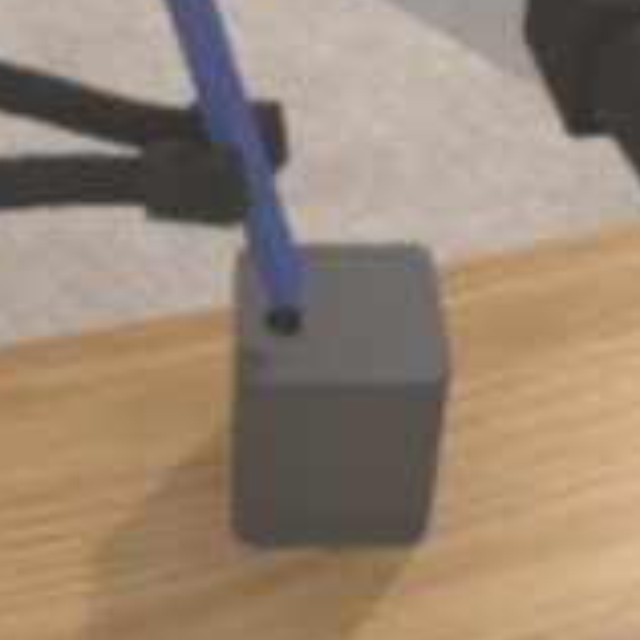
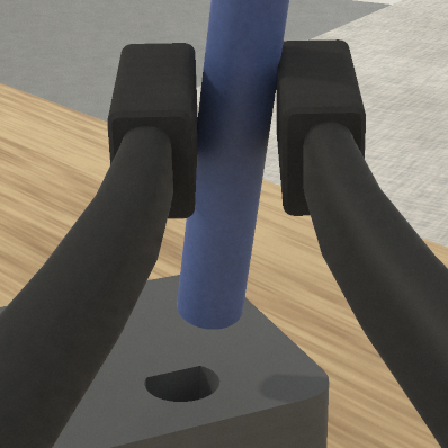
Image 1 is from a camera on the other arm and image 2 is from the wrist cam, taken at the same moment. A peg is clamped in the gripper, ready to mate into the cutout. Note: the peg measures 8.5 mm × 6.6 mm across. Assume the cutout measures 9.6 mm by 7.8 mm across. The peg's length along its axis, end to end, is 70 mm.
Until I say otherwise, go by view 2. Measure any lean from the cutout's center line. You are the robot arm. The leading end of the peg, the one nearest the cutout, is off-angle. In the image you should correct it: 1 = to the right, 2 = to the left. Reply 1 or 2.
1
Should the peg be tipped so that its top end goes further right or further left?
left
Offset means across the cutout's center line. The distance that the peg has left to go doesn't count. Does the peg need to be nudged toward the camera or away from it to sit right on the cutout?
Toward it
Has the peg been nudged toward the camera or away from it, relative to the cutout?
Away from it
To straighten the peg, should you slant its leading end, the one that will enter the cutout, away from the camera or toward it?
toward
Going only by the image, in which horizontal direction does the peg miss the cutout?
Rightward
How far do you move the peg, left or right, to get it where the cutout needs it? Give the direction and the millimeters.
3 mm left
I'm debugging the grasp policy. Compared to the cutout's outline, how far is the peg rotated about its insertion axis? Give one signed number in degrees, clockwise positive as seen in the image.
32.6°
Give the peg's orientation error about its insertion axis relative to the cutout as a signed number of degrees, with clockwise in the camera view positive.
32.6°
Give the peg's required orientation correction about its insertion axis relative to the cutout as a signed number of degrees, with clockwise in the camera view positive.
-32.6°
